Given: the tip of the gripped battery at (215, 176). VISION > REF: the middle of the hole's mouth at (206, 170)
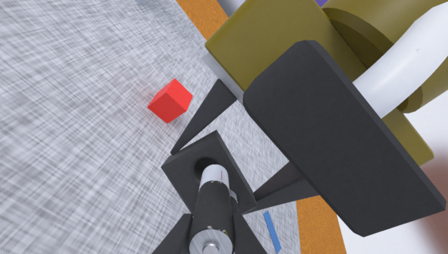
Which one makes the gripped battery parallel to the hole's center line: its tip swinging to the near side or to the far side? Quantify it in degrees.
0 degrees

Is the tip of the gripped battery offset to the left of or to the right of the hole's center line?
right

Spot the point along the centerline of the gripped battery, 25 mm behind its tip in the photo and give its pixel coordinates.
(213, 201)

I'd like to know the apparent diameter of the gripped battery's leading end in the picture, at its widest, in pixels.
26

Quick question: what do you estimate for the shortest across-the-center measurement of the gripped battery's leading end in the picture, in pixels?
24

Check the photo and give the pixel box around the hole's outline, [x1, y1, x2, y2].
[193, 158, 218, 182]

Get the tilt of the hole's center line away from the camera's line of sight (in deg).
23

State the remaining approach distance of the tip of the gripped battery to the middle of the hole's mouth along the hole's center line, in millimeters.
6 mm

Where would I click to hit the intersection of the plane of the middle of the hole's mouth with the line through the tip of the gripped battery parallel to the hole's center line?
(215, 171)

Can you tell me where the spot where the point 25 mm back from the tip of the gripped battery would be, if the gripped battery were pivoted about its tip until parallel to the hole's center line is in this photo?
(213, 201)

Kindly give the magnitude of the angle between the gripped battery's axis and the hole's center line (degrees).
0
